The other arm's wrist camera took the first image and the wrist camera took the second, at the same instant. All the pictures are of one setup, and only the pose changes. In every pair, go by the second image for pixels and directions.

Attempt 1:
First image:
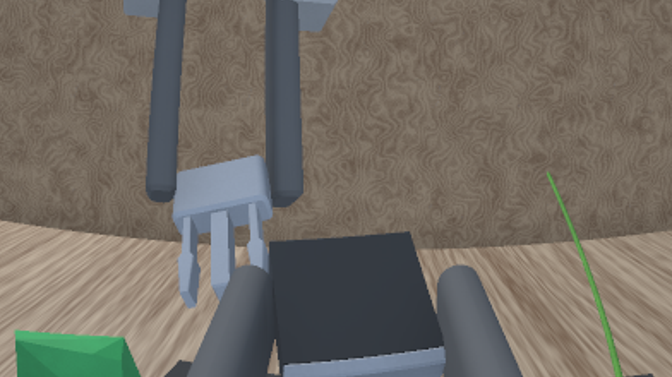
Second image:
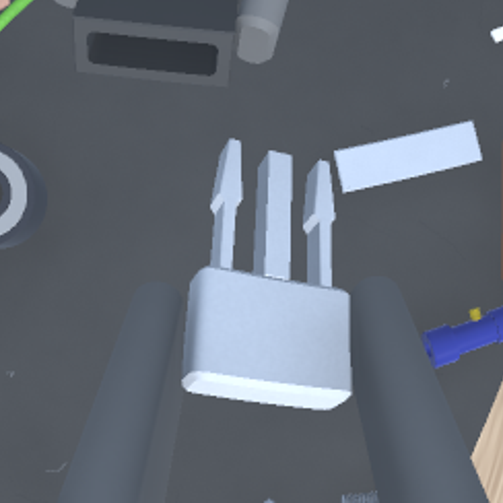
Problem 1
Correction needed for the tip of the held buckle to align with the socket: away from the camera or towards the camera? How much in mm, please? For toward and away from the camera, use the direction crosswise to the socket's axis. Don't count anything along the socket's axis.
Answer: towards, 18.3 mm
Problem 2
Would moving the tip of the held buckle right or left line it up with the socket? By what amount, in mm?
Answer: left, 22.8 mm
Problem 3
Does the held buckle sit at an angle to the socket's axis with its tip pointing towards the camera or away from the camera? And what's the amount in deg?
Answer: towards, 9°
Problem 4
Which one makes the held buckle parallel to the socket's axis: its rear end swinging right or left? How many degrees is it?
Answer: right, 1°
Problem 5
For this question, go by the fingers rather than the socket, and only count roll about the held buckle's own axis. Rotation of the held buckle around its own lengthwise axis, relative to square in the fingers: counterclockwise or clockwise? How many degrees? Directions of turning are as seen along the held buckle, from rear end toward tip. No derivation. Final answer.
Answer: clockwise, 21°
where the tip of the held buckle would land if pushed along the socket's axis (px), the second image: (274, 143)
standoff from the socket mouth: 4.0 mm

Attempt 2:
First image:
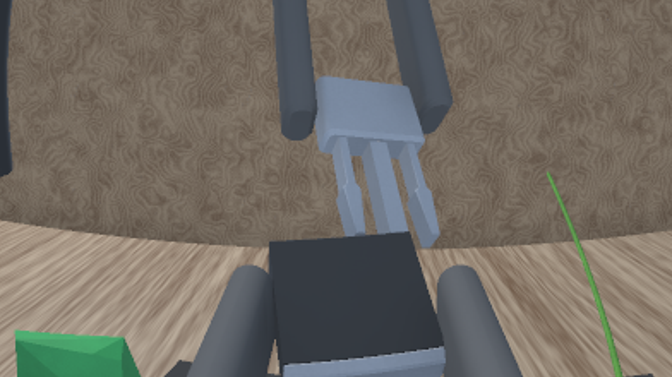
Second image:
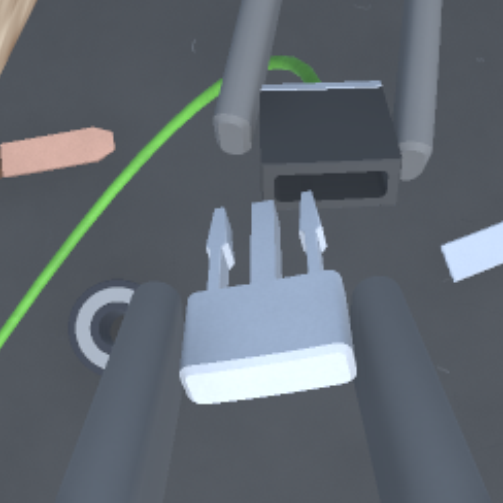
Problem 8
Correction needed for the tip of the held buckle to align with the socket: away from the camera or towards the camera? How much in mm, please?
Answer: towards, 1.6 mm
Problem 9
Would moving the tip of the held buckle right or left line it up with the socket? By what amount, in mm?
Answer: right, 12.9 mm
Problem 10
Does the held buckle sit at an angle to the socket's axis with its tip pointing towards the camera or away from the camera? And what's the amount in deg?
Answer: away, 7°
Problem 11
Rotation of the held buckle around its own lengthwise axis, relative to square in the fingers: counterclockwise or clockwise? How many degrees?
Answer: counterclockwise, 12°
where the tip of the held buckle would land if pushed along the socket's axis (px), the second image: (265, 198)
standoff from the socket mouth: 4.0 mm

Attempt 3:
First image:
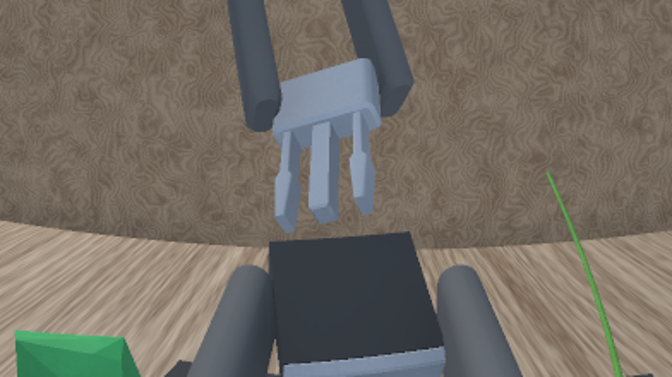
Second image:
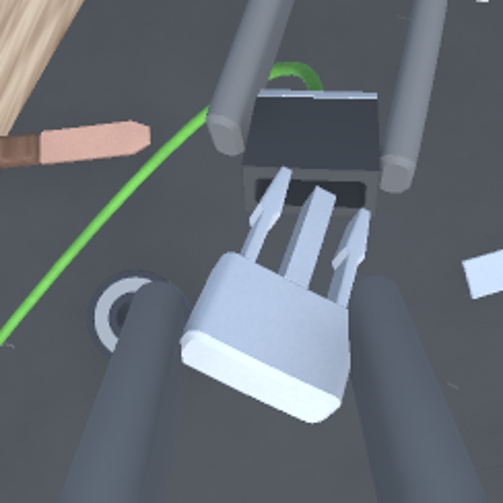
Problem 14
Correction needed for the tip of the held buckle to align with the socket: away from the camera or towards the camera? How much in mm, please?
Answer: away, 4.4 mm
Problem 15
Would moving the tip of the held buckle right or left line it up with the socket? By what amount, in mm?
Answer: left, 2.0 mm
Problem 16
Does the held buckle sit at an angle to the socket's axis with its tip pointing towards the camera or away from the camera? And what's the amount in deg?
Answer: 0°
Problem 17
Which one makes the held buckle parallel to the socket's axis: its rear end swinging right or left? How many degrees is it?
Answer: right, 9°
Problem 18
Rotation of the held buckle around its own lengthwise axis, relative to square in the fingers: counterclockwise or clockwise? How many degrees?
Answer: clockwise, 26°
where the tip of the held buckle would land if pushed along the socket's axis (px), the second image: (321, 176)
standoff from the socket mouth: 6.7 mm

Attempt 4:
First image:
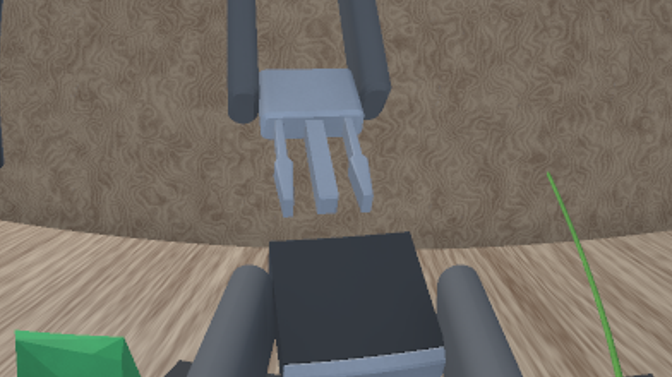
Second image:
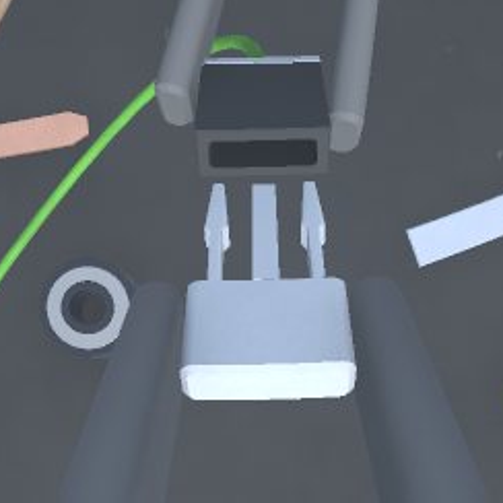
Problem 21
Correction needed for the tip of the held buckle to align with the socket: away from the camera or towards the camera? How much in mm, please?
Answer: 0.0 mm
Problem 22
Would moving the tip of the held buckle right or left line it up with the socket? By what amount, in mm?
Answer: 0.0 mm
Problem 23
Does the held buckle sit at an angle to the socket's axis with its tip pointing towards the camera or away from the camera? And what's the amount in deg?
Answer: 0°
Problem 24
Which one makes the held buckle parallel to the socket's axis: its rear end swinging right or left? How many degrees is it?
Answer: 0°
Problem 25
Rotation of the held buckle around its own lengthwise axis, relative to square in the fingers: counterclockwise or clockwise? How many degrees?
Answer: 0°
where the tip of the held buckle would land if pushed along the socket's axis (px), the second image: (263, 153)
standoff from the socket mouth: 12.7 mm
